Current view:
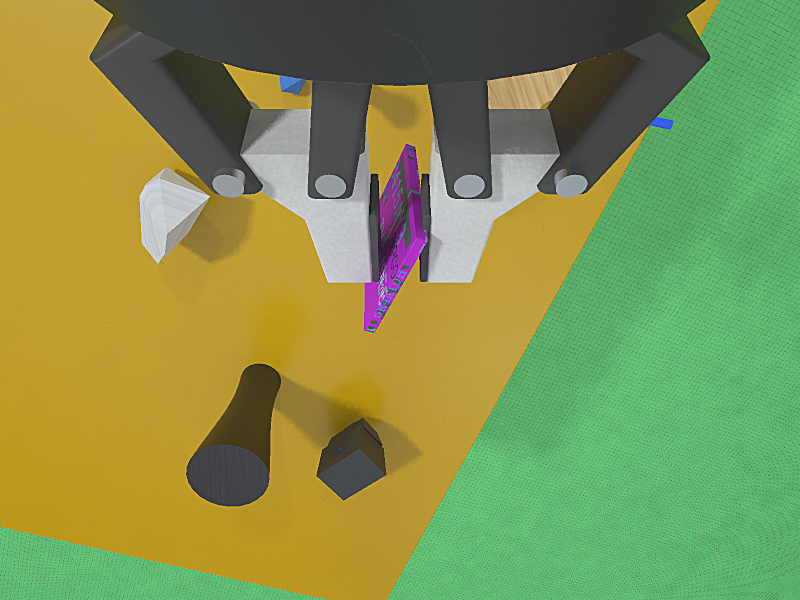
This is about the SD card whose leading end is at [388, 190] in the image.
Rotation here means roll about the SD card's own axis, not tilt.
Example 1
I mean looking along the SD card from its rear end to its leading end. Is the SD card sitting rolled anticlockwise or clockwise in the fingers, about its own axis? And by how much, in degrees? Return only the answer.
23.4° clockwise
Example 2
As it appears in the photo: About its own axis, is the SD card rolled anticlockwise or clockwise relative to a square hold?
Clockwise
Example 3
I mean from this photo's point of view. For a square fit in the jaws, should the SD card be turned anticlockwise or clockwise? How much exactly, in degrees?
23.4° anticlockwise
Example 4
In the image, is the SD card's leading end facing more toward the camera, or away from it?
Away
